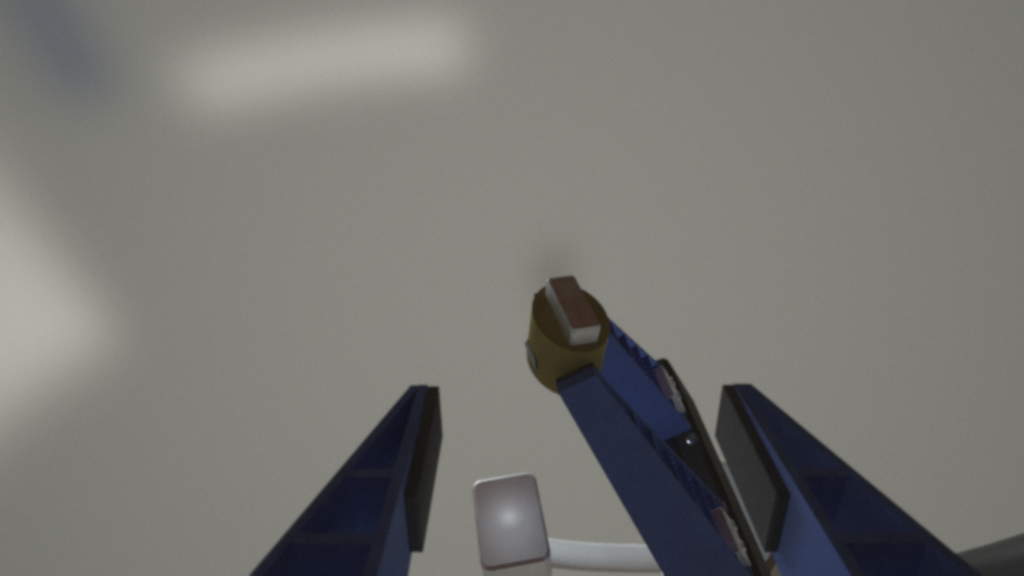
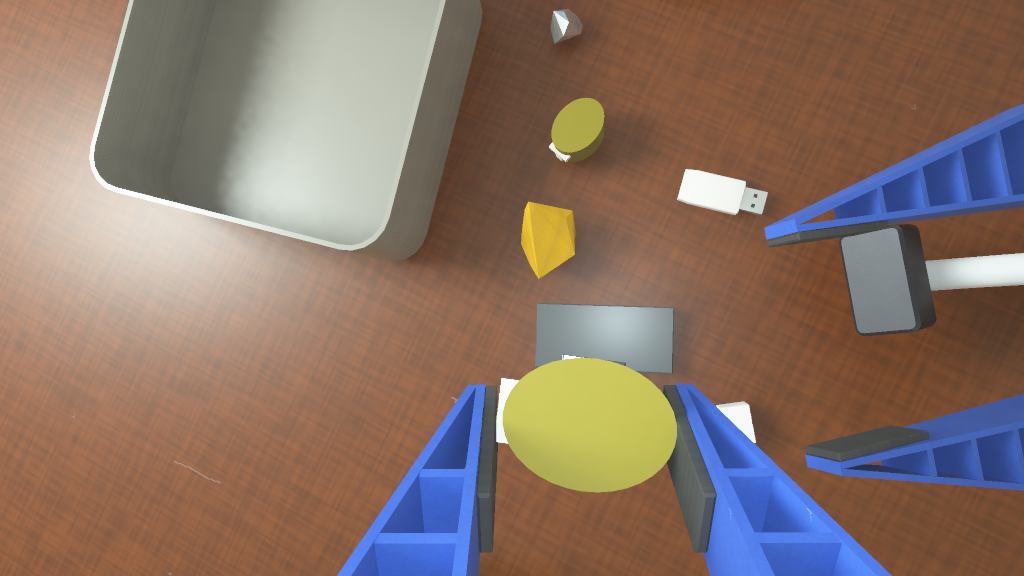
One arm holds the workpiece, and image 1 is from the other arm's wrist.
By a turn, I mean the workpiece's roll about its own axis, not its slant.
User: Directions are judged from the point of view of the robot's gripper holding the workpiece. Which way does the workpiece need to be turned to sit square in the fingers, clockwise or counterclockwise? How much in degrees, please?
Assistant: 8° counterclockwise
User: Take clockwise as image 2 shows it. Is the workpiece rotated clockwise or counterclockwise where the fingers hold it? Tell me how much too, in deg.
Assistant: 8° clockwise
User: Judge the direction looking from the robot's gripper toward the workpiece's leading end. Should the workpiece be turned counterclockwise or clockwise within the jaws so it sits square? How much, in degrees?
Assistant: 8° counterclockwise
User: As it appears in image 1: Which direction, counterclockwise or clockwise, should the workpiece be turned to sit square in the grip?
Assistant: clockwise
